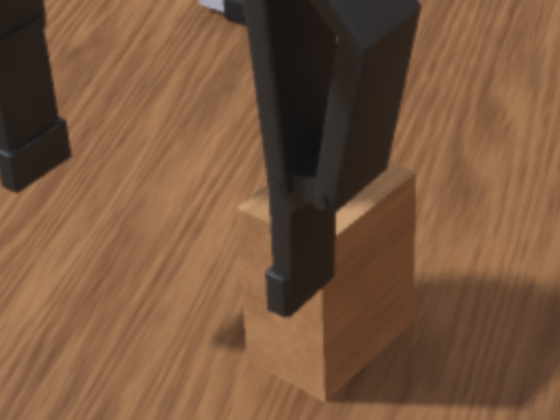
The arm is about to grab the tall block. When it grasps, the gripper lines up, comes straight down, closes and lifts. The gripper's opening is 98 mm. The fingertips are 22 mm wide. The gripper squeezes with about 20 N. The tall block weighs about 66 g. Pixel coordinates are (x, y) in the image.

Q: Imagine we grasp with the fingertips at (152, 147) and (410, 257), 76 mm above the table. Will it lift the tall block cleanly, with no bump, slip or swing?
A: No.
